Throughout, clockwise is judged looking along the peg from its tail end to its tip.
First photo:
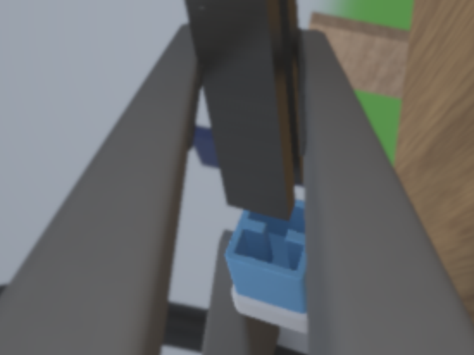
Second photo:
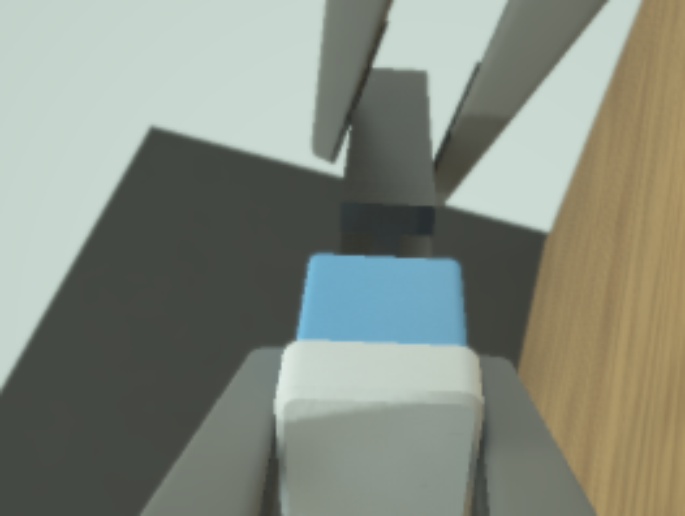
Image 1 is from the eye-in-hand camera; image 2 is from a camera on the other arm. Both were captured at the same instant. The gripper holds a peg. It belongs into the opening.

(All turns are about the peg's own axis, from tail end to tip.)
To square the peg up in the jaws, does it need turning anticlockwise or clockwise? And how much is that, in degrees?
anticlockwise, 19°
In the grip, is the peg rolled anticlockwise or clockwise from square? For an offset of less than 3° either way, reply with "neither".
clockwise
